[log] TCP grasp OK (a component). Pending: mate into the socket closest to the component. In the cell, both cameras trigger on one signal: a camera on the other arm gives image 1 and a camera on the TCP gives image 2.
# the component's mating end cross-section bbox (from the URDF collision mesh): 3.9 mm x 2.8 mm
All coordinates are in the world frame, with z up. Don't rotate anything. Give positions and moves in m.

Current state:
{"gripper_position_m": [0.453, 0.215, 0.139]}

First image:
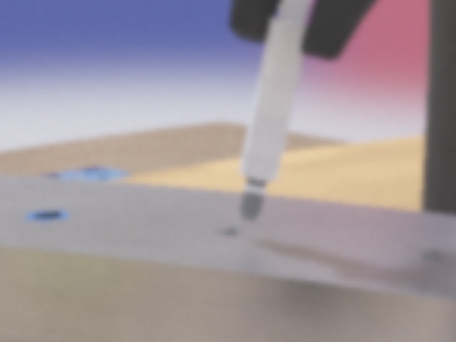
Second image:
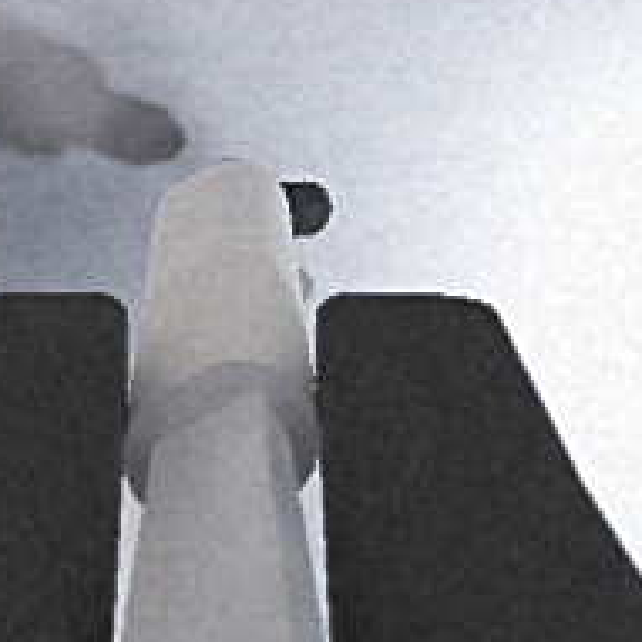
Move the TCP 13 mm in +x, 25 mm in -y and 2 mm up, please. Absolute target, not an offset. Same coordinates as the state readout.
[0.466, 0.190, 0.141]
